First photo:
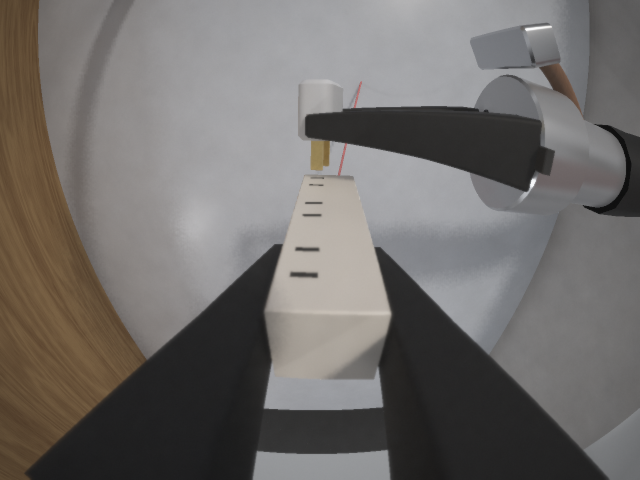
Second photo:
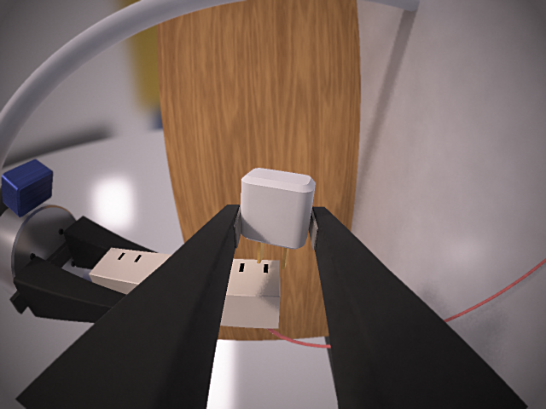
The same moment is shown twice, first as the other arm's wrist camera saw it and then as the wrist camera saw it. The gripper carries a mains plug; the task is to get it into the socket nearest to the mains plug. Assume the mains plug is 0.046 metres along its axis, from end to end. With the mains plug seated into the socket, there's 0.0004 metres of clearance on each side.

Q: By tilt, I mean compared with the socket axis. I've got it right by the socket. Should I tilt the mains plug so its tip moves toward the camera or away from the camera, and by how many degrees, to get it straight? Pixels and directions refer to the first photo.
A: Tip away from the camera, 3°
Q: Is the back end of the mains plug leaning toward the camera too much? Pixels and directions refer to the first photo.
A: No
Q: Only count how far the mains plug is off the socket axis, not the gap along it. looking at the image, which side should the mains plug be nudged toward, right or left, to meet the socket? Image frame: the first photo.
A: left
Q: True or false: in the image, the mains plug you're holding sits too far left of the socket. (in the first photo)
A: False
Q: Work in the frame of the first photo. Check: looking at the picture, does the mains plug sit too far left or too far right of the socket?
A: Too far right
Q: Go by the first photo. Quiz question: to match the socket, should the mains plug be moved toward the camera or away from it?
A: Toward it
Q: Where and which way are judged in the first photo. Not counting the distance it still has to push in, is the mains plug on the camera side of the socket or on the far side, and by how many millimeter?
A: On the far side, 9.5 mm.
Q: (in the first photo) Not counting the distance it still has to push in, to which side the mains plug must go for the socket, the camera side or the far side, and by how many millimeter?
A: To the camera side, 9.5 mm.
